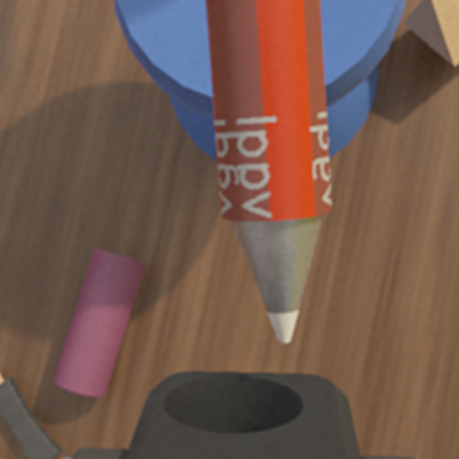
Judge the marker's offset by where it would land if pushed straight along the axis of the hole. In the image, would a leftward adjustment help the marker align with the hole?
Yes

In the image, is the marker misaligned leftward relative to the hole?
No

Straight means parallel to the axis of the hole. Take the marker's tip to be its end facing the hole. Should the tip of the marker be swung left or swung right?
It should be swung left.

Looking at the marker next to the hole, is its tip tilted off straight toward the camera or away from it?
Its tip is tilted off toward the camera.

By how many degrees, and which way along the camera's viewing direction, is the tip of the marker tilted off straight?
3° toward the camera

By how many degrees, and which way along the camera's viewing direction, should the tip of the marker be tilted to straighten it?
3° away from the camera

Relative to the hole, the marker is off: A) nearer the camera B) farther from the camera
B

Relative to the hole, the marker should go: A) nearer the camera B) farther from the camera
A

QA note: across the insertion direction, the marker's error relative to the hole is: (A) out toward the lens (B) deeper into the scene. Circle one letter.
B
